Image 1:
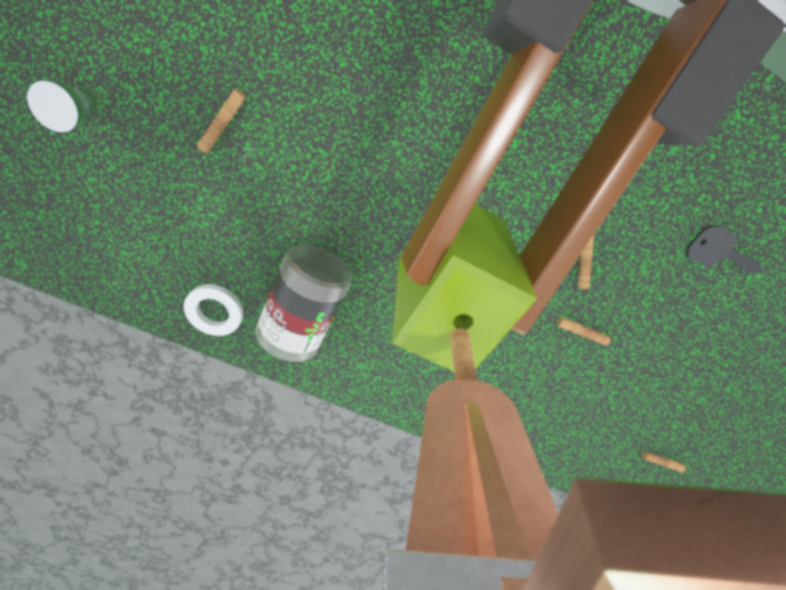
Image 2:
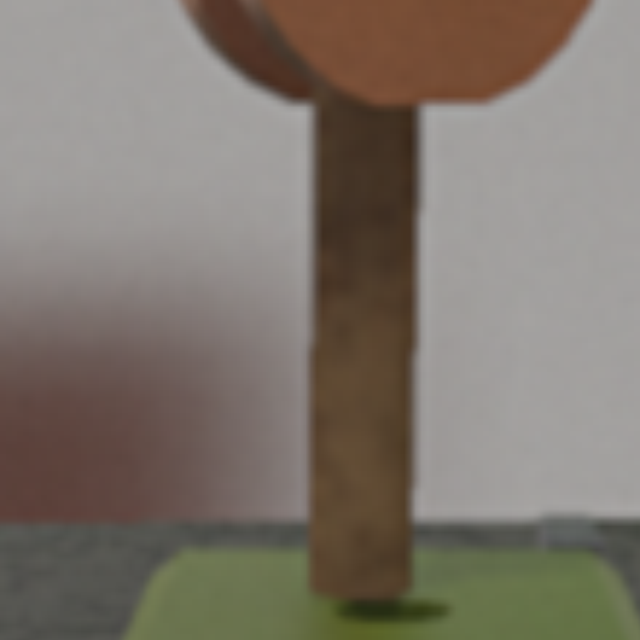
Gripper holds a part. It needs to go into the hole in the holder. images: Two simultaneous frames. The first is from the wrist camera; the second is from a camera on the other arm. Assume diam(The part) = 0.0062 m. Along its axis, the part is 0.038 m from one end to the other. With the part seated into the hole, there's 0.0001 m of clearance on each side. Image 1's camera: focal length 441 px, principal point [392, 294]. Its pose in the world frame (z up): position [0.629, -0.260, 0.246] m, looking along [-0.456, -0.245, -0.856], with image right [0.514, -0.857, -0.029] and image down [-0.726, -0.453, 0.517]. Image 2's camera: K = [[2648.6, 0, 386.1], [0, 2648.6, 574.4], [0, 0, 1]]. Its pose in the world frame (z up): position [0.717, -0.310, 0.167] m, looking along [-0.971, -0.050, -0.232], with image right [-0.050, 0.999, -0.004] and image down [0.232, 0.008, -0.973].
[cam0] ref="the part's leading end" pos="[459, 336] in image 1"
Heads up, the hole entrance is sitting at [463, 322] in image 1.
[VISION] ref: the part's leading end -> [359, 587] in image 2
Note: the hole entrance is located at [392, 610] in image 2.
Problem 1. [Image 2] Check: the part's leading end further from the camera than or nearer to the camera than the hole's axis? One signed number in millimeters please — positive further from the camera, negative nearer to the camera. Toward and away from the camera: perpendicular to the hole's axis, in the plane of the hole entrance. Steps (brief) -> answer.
Image 2: tip at [359, 587], hole at [392, 610]
Image 1: tip at [459, 336], hole at [463, 322]
Let g be the gap along the axis, d the offset away from image 2's camera, and s the offset to the right in image 2
s ≈ -1.9 mm
In image 2 it looks 1.3 mm out along the axis: 0.98 g + 0.21 d = 1.3
In image 1 it looks -1.7 mm across the axis (right is positive): -0.63 d - 0.78 s = -1.7
Solving: g = 0.2 mm, d = 5.1 mm
Final answer: 5.1
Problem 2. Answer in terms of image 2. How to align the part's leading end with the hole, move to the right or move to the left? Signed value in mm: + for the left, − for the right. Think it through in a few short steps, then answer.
Tip at [359, 587], hole at [392, 610]
Gap along the axis ≈ 0.3 mm
Pushed straight in, it lands at [359, 592]
Its miss has a component of 32.9 px to the left
Scale that way ≈ 17.18 px/mm
Offset = 32.9 / 17.18 = 1.9 mm
Final answer: -1.9
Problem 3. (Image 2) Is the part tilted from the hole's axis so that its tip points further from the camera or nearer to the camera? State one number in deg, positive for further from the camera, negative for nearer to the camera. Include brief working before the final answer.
If it were straight, the part would be seen about 78° from end-on
It's seen about 76° from end-on
Its back end leans 78 - 76 = 2° nearer to the camera, so its tip points further from the camera
Final answer: 2
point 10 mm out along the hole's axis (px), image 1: [466, 342]
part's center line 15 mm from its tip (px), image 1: [464, 366]
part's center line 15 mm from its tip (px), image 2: [363, 335]
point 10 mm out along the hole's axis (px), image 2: [392, 437]
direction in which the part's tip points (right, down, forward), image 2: [-0.02, 0.97, 0.24]
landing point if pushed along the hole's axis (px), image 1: [459, 336]
